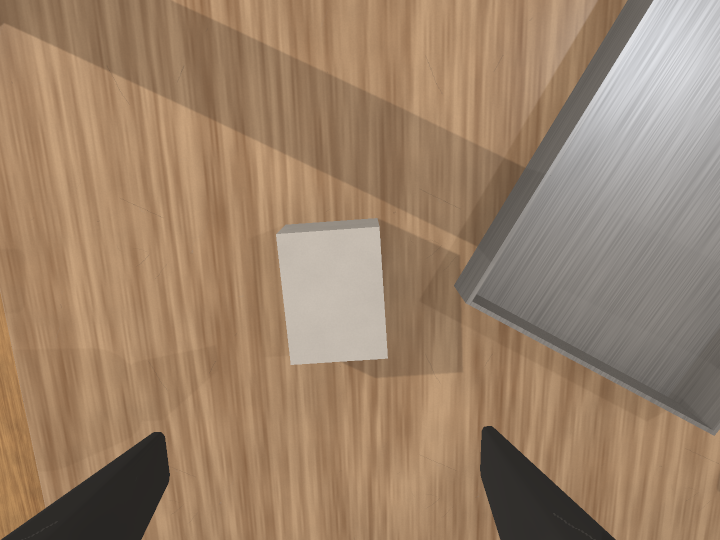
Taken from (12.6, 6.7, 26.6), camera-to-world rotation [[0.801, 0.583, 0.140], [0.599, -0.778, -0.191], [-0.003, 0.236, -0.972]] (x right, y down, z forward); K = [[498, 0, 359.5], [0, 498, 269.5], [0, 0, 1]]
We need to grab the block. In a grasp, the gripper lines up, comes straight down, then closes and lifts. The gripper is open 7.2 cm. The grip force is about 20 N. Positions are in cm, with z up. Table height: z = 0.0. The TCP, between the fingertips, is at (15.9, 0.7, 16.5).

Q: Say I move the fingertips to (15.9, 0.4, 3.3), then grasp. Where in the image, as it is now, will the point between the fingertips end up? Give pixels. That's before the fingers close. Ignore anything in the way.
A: (338, 296)

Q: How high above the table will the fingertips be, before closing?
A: 3.3 cm

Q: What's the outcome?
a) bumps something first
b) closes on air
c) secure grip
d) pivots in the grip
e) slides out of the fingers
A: b
